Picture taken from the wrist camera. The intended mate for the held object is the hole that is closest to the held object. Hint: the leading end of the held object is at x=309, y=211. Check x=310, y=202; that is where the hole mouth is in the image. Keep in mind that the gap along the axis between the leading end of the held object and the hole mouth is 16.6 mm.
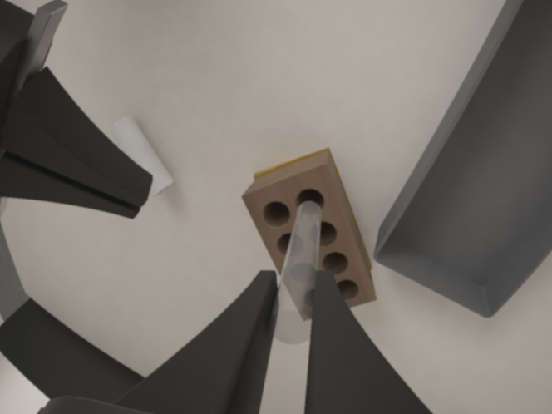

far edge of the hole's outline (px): x=308, y=215
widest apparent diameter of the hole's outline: 28 px
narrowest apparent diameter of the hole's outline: 26 px
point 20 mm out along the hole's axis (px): x=308, y=213
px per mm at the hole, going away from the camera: 1.5
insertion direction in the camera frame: [0.01, -0.45, 0.89]
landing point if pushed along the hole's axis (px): x=311, y=202

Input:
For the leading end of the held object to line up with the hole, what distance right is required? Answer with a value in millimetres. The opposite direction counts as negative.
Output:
-0.6

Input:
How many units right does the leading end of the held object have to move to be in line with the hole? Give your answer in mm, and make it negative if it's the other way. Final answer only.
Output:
-0.6
